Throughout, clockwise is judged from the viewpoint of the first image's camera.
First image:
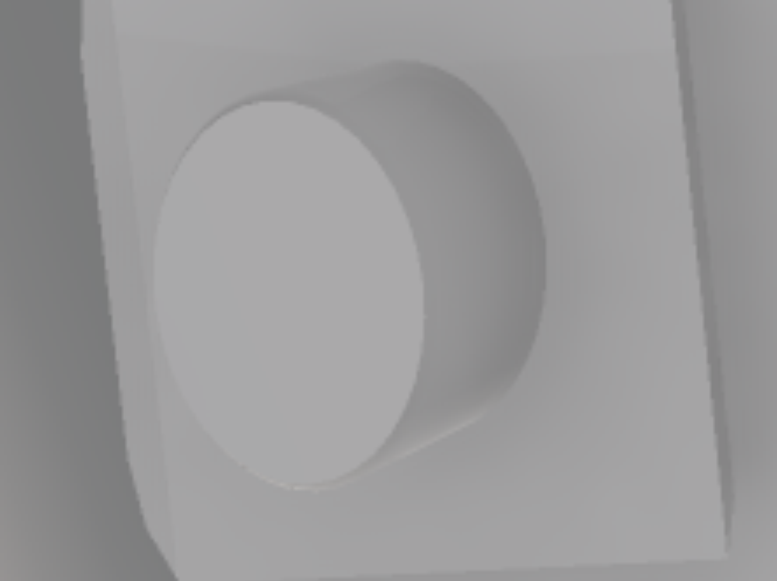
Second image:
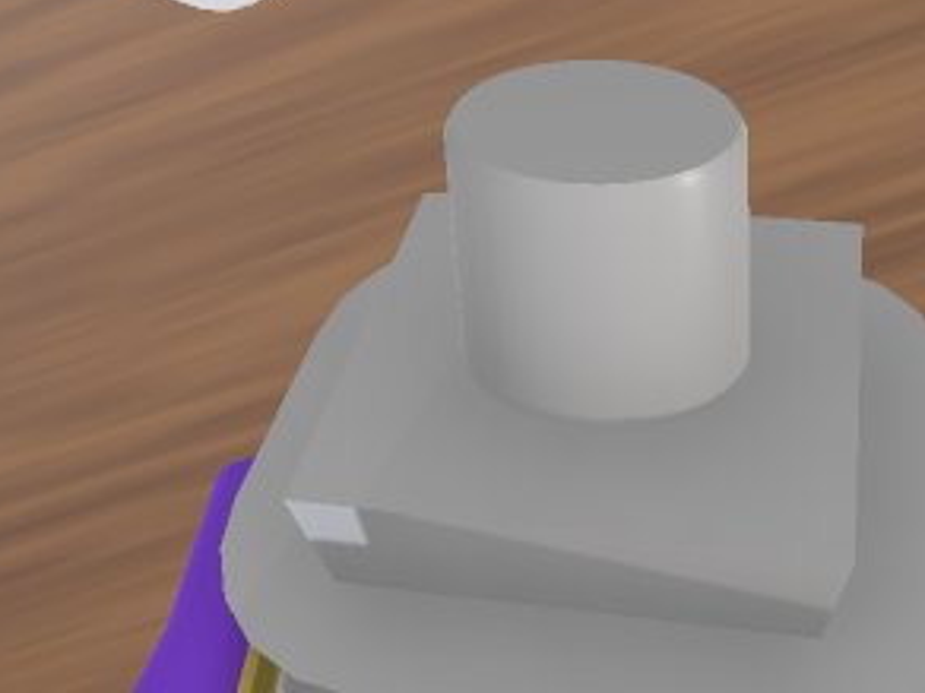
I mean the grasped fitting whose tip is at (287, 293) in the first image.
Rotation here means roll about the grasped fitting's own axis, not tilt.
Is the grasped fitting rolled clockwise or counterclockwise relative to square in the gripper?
Clockwise

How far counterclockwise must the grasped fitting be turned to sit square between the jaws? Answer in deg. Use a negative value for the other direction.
10
